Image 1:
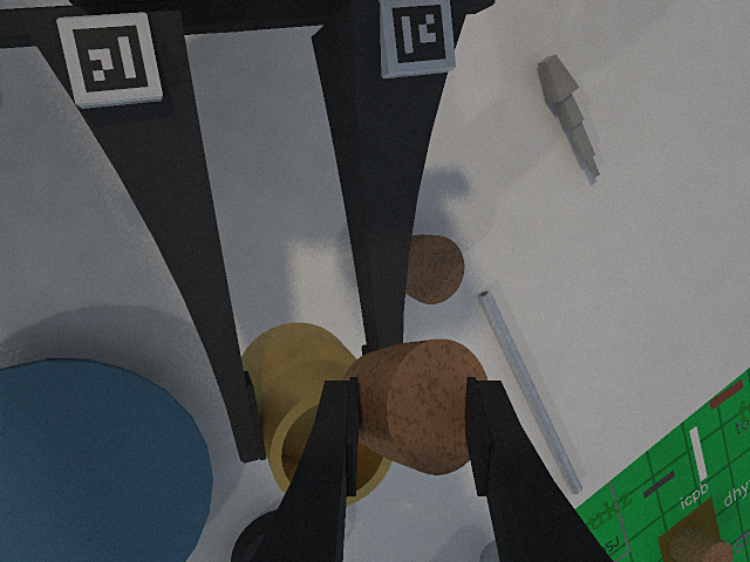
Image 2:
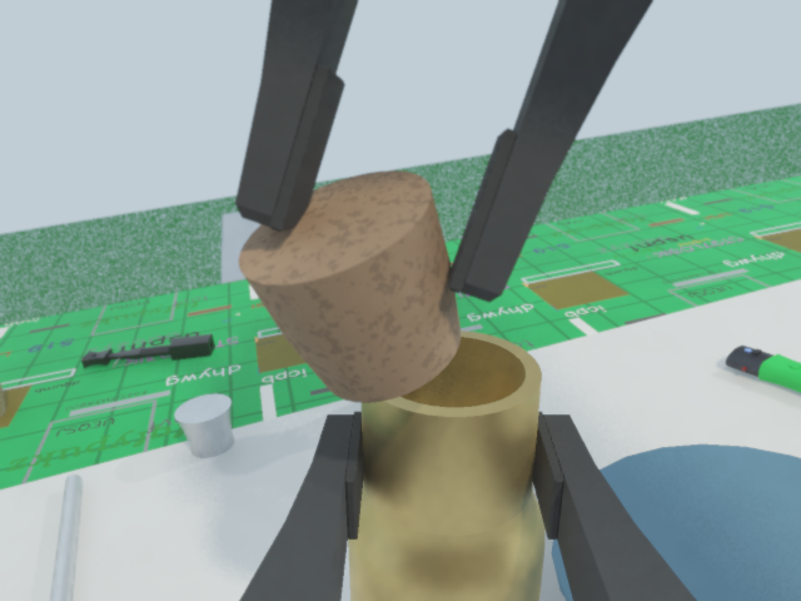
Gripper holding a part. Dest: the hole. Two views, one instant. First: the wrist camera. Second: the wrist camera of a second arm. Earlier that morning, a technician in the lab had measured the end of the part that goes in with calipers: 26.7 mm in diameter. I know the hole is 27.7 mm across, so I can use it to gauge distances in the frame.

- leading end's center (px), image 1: (379, 398)
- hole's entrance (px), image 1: (334, 450)
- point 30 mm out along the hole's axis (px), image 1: (367, 509)
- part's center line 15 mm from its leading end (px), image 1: (417, 403)
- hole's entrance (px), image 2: (450, 368)
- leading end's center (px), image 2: (390, 350)
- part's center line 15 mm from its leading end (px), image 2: (356, 272)
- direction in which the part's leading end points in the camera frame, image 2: [0.32, 0.77, 0.55]
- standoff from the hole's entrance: 12.0 mm
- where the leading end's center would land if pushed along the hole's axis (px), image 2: (391, 416)
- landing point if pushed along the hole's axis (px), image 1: (365, 382)
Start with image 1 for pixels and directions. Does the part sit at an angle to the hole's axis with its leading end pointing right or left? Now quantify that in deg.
left, 17°
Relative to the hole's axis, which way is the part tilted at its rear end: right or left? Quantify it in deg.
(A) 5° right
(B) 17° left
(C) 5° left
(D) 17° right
D
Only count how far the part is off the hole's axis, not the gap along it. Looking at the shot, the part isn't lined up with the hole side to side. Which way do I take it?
Left
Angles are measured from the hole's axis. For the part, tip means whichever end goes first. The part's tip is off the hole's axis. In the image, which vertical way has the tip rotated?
Down
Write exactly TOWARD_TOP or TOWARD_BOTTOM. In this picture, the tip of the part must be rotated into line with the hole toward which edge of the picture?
TOWARD_TOP
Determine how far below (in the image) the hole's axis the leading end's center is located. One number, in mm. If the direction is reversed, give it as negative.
-17.7
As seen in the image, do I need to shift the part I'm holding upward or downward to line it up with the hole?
downward
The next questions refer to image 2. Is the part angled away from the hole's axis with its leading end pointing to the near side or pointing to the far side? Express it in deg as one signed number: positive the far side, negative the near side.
+12
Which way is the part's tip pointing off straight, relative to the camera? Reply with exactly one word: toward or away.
away
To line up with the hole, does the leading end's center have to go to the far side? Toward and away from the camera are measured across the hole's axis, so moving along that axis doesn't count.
yes
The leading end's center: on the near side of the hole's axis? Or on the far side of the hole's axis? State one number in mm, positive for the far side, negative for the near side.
-16.7
